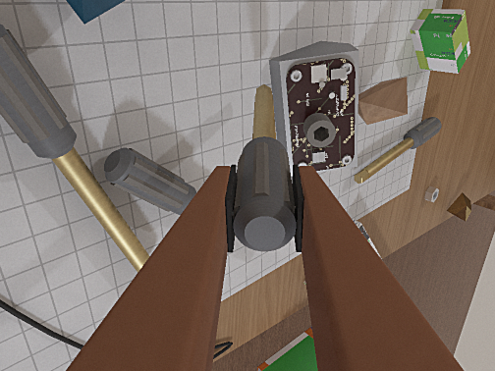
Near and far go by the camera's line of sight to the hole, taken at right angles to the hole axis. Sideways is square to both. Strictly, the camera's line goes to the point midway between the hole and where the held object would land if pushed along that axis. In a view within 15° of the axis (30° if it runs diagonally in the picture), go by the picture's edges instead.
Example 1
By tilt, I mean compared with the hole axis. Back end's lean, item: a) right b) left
b
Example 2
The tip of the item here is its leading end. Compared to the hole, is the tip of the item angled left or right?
Right.
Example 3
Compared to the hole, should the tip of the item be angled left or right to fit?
Left.
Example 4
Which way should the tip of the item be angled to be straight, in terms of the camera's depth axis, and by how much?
Toward the camera, 4.4°
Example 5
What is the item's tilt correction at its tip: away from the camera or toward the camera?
The tip needs 4.4° toward the camera.
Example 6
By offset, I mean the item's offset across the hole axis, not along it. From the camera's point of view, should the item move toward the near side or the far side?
Toward the far side.
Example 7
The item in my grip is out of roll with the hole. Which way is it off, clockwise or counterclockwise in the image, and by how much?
Clockwise, by 6.5°.
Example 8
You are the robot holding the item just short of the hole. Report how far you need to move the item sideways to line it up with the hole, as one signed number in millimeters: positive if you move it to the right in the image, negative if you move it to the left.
+19 mm
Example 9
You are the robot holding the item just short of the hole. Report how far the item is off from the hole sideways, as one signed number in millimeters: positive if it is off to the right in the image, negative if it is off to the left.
-19 mm
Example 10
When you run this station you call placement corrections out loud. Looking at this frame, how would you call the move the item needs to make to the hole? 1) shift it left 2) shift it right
2
